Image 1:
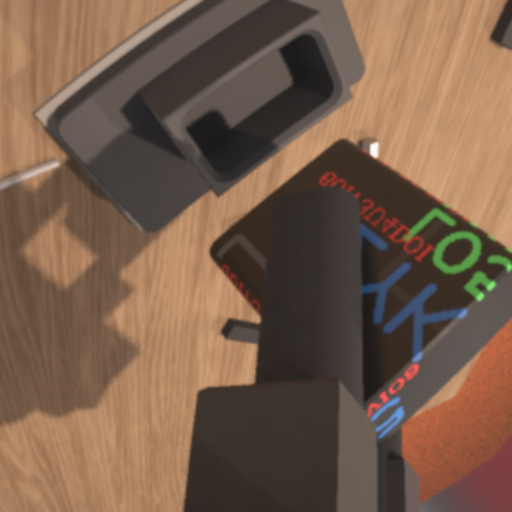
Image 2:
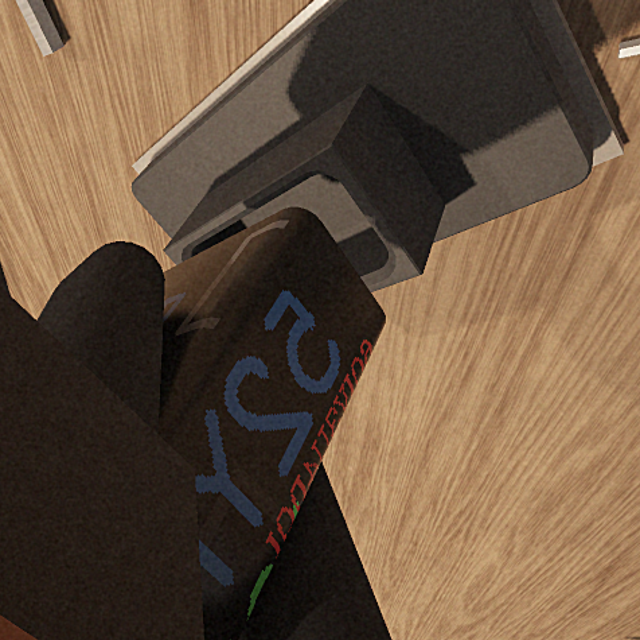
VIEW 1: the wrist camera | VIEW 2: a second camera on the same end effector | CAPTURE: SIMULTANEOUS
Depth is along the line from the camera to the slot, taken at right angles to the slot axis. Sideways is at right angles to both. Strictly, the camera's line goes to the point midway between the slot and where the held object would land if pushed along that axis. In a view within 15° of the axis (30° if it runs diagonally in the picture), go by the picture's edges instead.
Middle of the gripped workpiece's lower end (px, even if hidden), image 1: (292, 217)
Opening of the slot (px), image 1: (266, 106)
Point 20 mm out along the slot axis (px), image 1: (300, 131)
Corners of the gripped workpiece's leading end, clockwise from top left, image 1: (205, 247), (344, 134), (365, 192), (245, 294)
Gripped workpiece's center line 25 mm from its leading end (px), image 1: (351, 270)
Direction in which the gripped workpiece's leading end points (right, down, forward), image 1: [-0.59, -0.55, 0.59]
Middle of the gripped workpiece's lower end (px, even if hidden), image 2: (246, 303)
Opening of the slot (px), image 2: (277, 261)
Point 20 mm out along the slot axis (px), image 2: (246, 315)
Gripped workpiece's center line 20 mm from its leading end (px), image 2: (193, 381)
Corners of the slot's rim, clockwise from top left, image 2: (181, 257), (326, 171), (395, 268), (242, 325)
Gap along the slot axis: 35 mm
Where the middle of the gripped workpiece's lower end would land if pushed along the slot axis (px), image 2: (306, 199)
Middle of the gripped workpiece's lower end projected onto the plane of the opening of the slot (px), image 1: (237, 161)
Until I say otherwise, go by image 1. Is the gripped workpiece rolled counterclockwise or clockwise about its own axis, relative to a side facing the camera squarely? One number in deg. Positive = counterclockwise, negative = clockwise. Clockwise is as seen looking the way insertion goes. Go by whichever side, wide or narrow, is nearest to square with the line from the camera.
-13
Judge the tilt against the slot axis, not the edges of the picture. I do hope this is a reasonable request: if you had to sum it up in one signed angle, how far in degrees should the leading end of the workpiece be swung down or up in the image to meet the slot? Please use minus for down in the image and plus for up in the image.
+2°
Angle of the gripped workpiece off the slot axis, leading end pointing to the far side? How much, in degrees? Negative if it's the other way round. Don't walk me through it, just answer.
-3
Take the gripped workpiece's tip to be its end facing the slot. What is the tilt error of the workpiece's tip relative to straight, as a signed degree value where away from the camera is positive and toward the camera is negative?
-3°
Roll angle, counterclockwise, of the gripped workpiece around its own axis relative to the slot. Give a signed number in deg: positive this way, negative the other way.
-1
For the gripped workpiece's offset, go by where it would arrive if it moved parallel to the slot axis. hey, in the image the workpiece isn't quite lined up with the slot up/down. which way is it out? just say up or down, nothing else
down
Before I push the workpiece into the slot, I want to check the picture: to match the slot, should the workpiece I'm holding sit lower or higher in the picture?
higher
